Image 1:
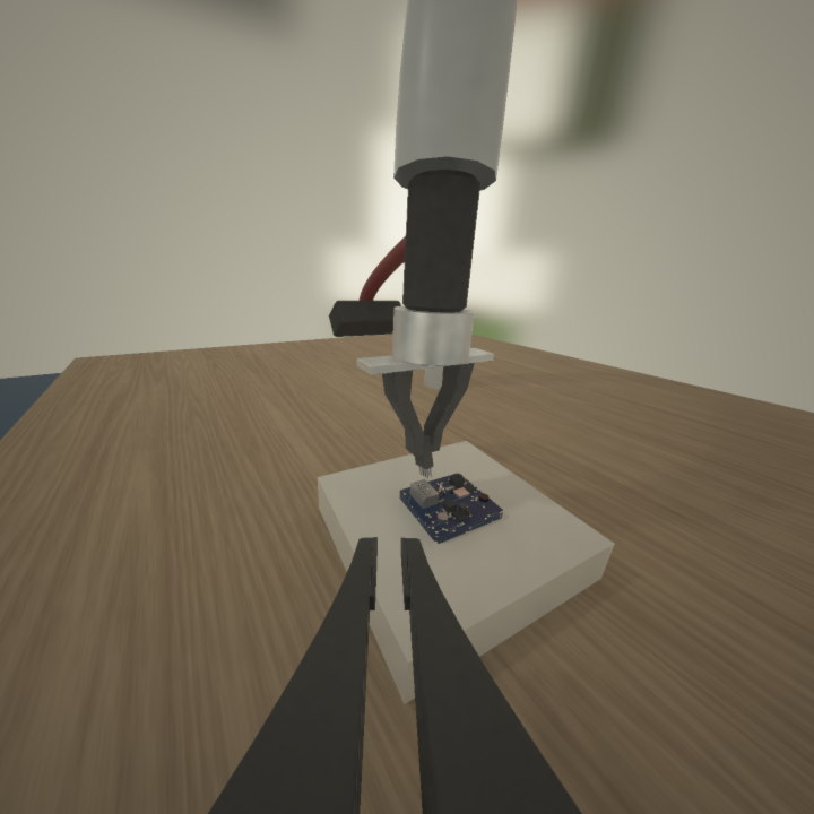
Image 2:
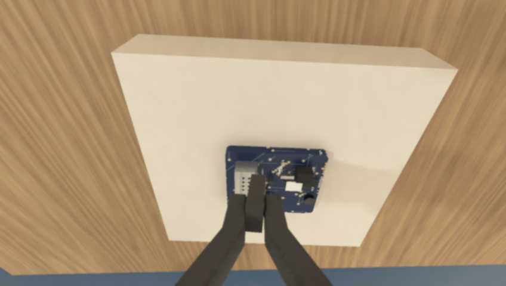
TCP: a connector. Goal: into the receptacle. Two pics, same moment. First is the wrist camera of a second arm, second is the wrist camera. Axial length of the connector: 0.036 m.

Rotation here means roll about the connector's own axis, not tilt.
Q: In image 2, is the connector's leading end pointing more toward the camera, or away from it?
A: away
